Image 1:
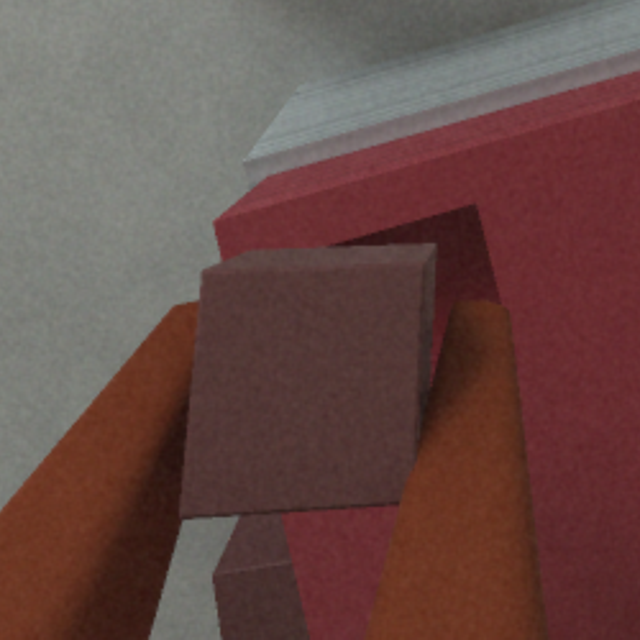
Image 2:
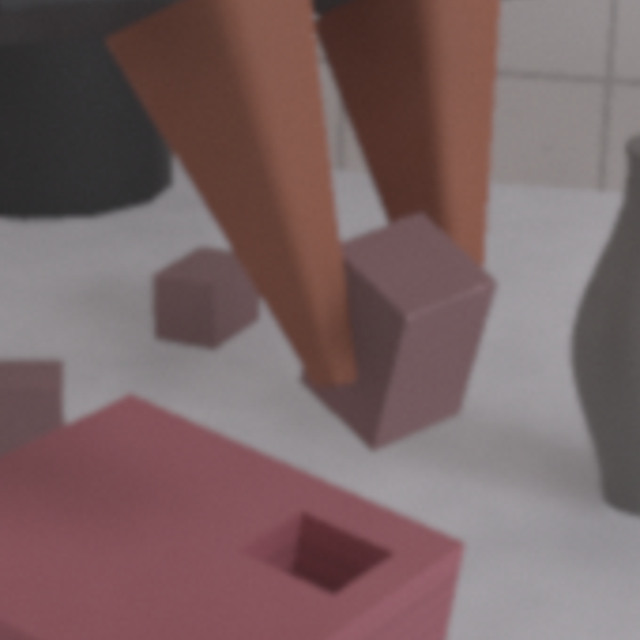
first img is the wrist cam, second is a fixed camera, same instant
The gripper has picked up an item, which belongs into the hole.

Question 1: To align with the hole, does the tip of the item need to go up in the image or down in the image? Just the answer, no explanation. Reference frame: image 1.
down

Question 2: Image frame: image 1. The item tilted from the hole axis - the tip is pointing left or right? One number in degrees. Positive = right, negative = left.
-9

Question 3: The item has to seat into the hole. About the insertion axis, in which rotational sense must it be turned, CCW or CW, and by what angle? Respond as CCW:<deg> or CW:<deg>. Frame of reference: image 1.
CCW:15

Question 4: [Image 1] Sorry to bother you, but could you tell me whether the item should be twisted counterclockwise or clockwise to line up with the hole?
Counterclockwise

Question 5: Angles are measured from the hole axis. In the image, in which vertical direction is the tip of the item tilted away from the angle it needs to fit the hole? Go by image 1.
Down

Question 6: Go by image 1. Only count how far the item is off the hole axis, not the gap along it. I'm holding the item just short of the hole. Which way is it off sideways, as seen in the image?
Left.

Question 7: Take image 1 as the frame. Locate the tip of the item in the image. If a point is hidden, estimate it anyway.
(339, 344)

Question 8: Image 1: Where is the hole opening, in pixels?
(419, 302)

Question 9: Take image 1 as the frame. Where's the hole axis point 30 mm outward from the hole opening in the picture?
(351, 416)

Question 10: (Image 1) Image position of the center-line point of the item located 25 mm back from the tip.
(308, 384)

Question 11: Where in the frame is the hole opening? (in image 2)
(317, 552)

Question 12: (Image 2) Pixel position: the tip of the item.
(379, 398)

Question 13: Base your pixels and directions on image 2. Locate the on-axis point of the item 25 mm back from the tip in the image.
(413, 268)

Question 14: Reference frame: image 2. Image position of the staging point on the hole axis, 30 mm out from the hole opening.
(345, 378)

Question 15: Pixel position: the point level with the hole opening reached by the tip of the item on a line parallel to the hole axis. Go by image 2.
(350, 567)

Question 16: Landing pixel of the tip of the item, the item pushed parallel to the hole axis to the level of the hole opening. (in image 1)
(406, 247)
